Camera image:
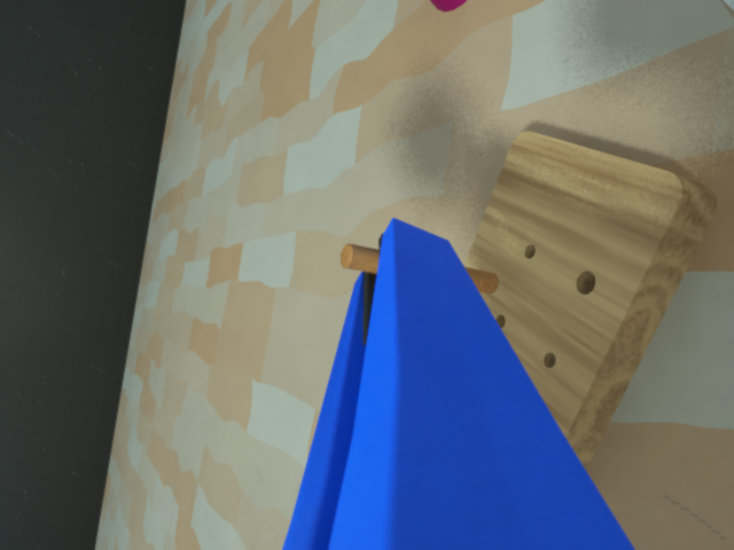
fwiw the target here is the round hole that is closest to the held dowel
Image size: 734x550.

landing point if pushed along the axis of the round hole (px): (583, 301)
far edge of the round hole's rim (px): (576, 281)
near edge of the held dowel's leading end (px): (499, 285)
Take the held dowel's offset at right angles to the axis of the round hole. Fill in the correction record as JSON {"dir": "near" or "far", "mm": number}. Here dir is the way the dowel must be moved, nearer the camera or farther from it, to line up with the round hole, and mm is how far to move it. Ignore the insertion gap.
{"dir": "far", "mm": 1}
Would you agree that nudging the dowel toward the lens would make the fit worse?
Yes
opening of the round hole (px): (585, 282)
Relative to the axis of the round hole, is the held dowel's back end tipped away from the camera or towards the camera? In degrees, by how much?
0°
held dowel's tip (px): (492, 283)
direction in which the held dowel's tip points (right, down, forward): [0.87, 0.15, 0.47]
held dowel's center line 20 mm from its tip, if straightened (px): (416, 268)
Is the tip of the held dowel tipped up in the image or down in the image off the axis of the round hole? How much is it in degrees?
0°
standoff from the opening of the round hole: 29 mm
